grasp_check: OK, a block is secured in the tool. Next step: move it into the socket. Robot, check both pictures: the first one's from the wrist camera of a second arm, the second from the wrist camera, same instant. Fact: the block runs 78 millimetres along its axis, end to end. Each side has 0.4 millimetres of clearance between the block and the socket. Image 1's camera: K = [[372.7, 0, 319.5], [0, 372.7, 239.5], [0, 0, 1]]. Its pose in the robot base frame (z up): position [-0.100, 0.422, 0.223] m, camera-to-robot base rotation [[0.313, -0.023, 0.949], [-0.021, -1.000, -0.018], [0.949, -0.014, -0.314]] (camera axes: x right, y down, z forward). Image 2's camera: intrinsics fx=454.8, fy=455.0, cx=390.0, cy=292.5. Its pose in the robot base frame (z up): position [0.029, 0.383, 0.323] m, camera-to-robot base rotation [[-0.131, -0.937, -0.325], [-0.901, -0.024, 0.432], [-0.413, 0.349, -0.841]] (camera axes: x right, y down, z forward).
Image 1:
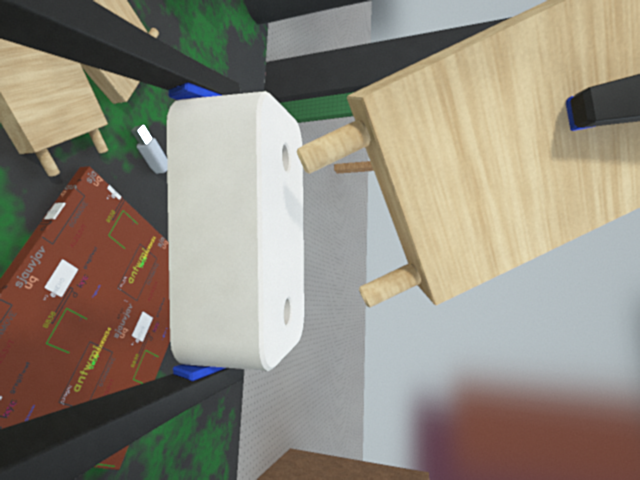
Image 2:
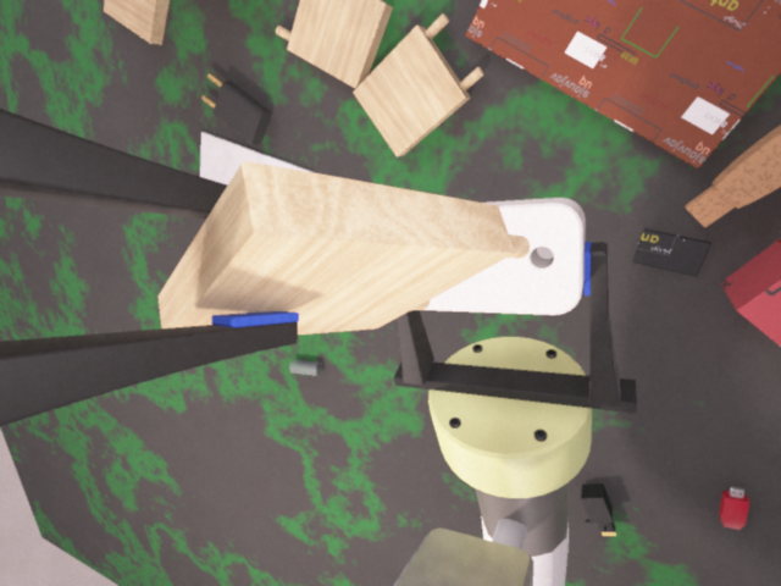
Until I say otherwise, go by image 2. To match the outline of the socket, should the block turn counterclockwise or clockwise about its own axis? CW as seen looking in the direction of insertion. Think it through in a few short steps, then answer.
Across its tip, its midline runs from (465, 267) to (470, 285)
Matched to the socket, that would run from (468, 266) to (467, 286)
So it's rolled about 26° counterclockwise
Answer: Clockwise

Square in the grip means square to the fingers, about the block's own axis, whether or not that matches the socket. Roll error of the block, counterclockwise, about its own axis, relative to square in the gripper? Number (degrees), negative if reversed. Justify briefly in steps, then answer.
Across its tip, its midline runs from (465, 267) to (470, 285)
Square in the fingers, that would run from (468, 266) to (467, 286)
So it's rolled about 24° counterclockwise
Answer: 24

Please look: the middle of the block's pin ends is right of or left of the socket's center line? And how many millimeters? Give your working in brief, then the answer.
Tip at (467, 276), socket at (477, 258)
Gap along the axis ≈ 12.9 mm
Pushed straight in, it lands at (478, 267)
Its miss has a component of 1.9 px right
Scale that way ≈ 3.09 px/mm
Offset = 1.9 / 3.09 = 0.6 mm
Answer: Right, 0.6 mm

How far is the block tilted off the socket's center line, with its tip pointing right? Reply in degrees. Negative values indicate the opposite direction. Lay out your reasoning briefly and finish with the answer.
Tip at (467, 276)
50 mm back along its center line: (322, 274)
If it were straight, that would be at (402, 333)
The difference has a component of 92.9 px left
At about 4.18 px/mm, that's 92.9 / 4.18 = 22.2 mm
Its back end leans asin(22.2 / 50) = 26° that way, so its tip points right
Answer: 26

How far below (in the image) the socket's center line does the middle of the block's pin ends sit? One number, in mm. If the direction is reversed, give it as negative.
2.9

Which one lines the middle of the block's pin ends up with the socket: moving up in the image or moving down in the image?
Up

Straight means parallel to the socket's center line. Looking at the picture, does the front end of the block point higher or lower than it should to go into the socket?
lower

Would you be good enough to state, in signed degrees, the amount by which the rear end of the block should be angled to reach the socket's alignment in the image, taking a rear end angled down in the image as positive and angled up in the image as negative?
+10°
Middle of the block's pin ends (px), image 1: (334, 236)
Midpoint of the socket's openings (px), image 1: (287, 235)
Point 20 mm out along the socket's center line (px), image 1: (365, 234)
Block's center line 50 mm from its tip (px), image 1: (520, 147)
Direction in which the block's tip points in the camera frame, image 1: [-0.90, 0.43, 0.00]
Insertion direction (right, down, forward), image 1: [-0.98, 0.00, 0.22]
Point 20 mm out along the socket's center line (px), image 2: (459, 272)
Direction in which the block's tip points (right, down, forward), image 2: [0.77, -0.01, 0.64]
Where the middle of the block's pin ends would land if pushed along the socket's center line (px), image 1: (283, 236)
